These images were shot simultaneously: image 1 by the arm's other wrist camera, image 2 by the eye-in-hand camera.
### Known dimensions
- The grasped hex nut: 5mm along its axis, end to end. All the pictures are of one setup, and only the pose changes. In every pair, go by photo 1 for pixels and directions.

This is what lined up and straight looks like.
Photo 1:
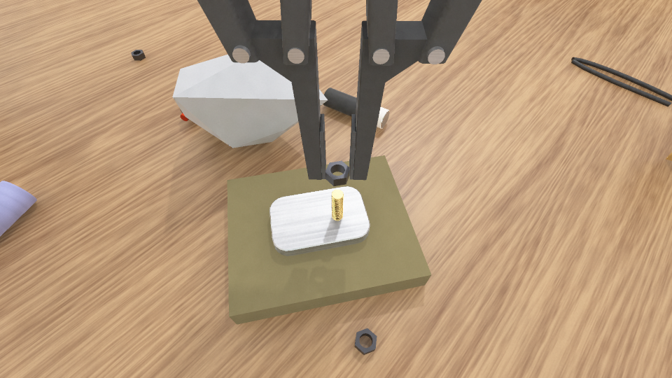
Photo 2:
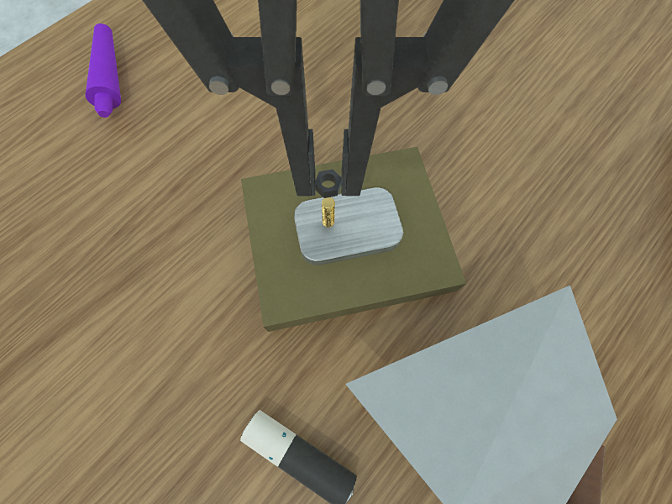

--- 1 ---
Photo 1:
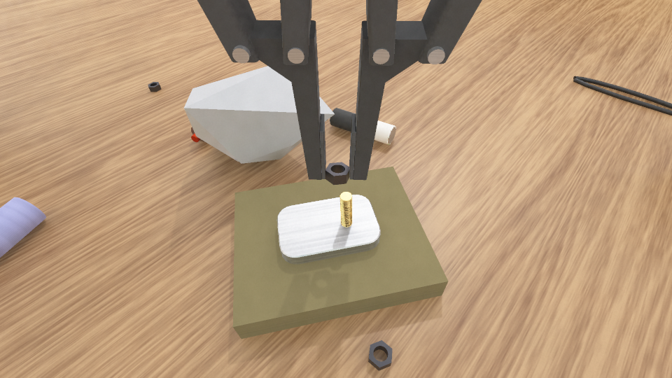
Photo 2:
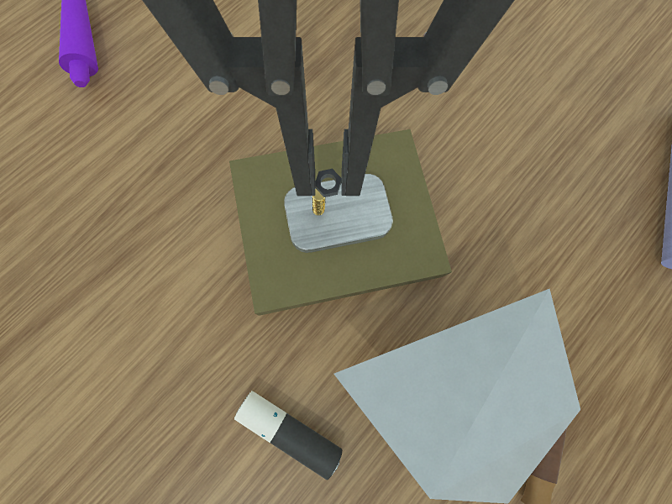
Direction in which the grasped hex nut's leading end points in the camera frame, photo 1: [-0.02, 0.78, 0.63]

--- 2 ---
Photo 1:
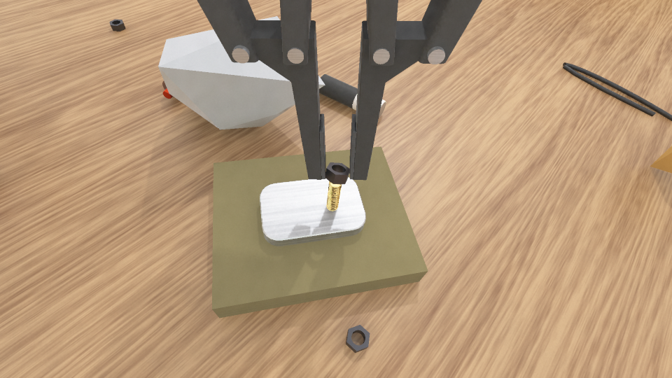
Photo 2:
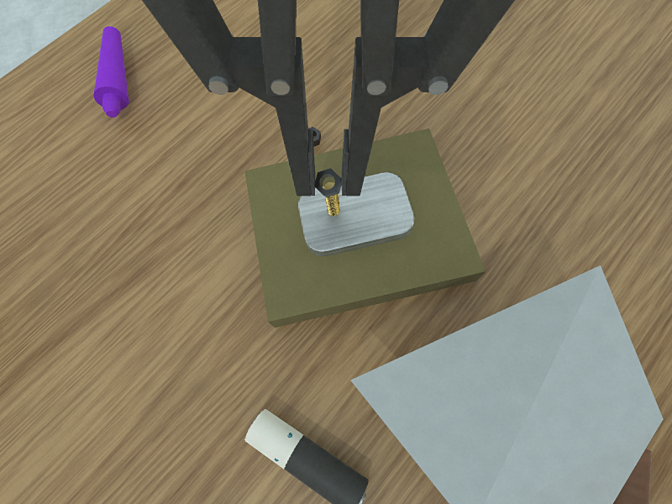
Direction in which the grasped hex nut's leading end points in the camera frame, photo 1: [-0.22, 0.80, 0.55]

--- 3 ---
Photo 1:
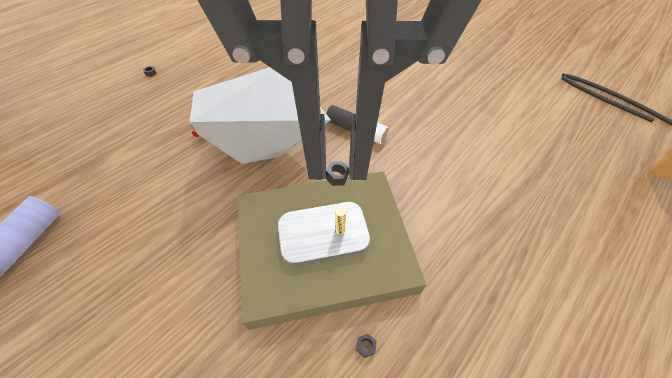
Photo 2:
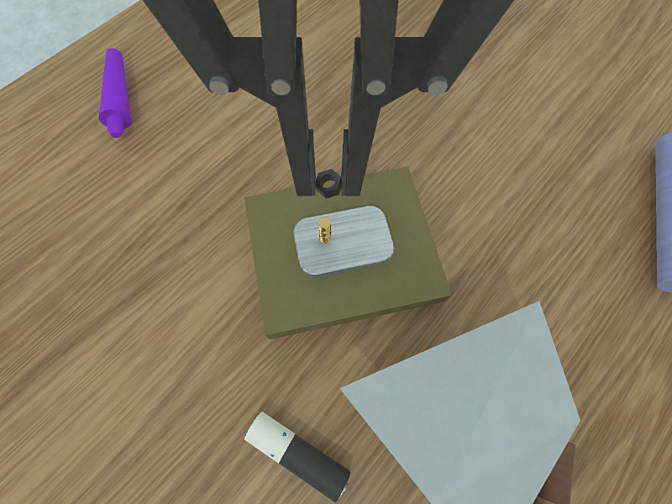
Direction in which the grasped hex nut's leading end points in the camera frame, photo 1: [-0.20, 0.58, 0.79]
